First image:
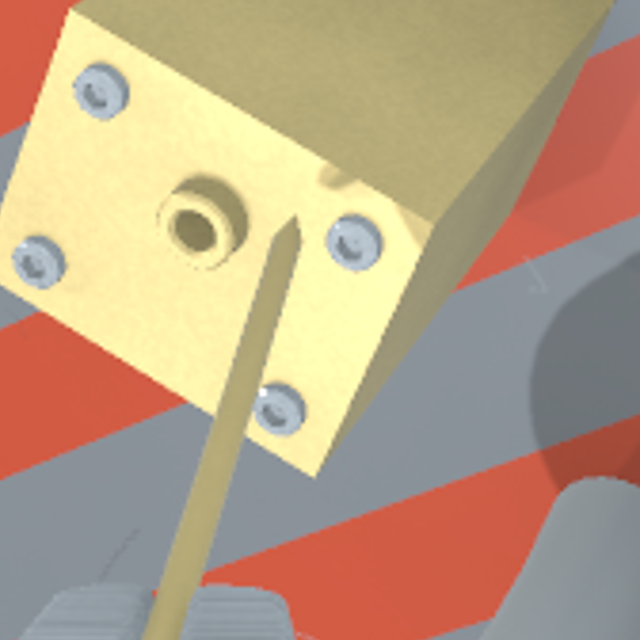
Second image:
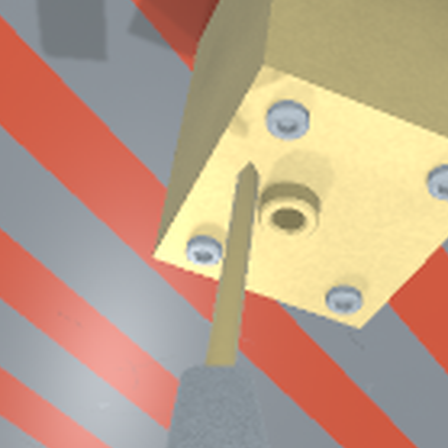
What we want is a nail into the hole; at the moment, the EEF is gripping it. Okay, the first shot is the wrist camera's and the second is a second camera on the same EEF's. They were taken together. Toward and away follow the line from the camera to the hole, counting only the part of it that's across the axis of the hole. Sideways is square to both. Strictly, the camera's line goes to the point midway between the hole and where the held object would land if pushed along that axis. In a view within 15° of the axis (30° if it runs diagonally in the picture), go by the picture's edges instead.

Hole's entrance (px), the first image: [192, 233]
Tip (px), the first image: [295, 216]
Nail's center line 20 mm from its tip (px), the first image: [248, 364]
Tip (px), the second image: [250, 162]
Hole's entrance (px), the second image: [288, 221]
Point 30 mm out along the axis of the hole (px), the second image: [269, 443]
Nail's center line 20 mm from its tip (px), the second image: [236, 257]
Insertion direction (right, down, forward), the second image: [0.12, -0.73, 0.68]
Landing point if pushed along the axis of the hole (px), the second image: [251, 156]
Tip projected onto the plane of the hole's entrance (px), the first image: [301, 210]
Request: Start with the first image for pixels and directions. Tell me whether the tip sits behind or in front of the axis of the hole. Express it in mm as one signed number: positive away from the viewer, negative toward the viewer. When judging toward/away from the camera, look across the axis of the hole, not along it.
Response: -10.3
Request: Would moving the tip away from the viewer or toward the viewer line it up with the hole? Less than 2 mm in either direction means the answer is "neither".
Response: Away
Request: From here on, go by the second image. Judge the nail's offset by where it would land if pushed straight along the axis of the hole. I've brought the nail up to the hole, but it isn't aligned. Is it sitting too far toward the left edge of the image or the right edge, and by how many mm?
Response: The left edge, 5.1 mm
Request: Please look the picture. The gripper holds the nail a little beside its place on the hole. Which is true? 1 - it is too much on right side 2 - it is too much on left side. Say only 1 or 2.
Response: 2
